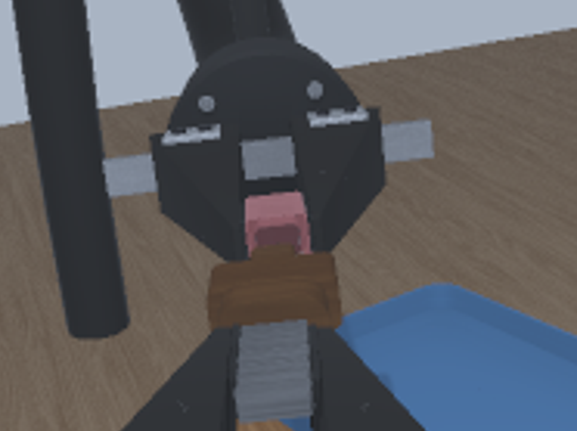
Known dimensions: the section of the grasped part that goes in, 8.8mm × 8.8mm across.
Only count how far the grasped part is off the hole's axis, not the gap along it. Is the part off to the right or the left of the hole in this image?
The left

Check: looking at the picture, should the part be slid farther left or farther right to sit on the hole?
Farther right

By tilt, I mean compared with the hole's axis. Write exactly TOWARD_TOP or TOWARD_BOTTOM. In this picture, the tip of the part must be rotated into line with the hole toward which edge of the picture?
TOWARD_BOTTOM

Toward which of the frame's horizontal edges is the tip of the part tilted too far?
Toward the top edge

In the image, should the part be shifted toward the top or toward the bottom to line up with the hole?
Toward the bottom

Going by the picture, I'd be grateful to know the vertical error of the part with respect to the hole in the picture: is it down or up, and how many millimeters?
Up, 2.5 mm

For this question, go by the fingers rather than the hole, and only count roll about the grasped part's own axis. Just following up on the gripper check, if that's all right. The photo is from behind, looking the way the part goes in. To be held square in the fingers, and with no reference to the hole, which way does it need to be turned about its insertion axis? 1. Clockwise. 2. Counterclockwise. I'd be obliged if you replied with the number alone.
1

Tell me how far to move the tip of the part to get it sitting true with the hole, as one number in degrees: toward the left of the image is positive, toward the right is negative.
2°
